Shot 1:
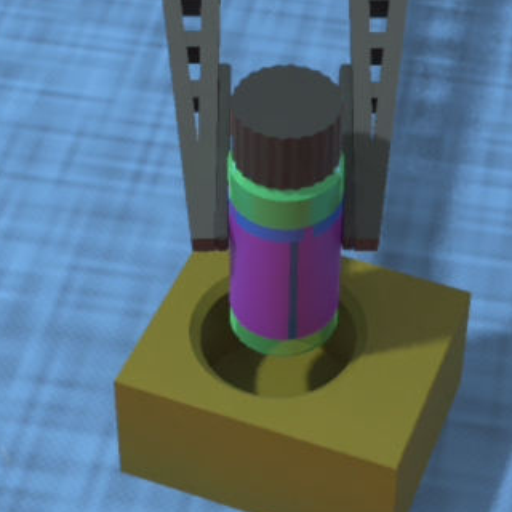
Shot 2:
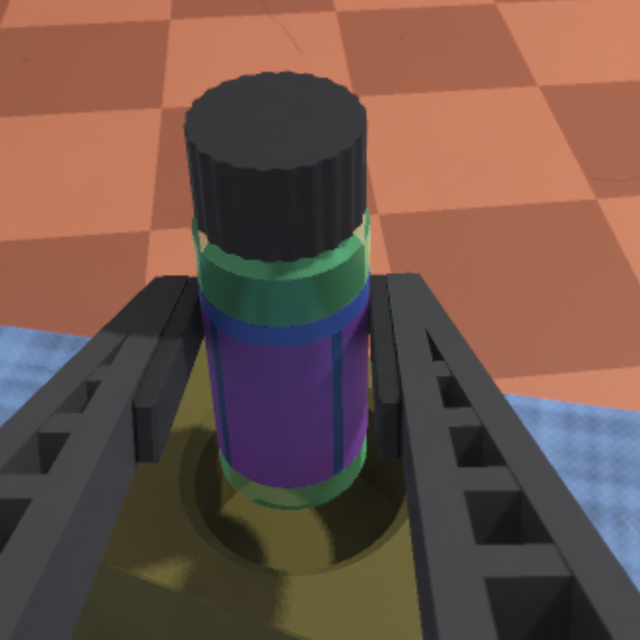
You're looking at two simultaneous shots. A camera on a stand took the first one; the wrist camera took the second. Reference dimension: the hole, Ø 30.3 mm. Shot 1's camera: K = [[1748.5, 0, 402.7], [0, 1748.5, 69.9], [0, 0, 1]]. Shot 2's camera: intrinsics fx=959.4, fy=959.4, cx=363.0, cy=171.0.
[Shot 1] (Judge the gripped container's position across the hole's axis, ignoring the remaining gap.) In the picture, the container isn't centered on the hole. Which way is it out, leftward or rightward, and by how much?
Rightward, 1.0 mm
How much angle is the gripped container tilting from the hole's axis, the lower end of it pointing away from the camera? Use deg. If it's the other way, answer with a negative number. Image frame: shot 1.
0
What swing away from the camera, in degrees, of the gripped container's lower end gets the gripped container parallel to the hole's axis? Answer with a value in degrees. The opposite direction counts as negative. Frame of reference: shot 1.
0
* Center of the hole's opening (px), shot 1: [278, 328]
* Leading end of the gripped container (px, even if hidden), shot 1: [283, 322]
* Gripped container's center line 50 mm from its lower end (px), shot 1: [286, 128]
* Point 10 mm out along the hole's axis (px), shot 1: [279, 293]
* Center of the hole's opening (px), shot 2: [301, 463]
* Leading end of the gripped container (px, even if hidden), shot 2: [293, 455]
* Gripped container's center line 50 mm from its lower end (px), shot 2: [278, 166]
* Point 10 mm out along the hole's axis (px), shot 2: [298, 417]
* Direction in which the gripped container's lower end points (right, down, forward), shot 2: [-0.01, 0.81, 0.59]
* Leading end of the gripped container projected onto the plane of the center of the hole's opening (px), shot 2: [294, 463]
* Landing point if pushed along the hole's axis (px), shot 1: [283, 328]
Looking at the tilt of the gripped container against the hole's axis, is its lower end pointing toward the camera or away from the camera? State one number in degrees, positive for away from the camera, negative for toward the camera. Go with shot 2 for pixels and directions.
0
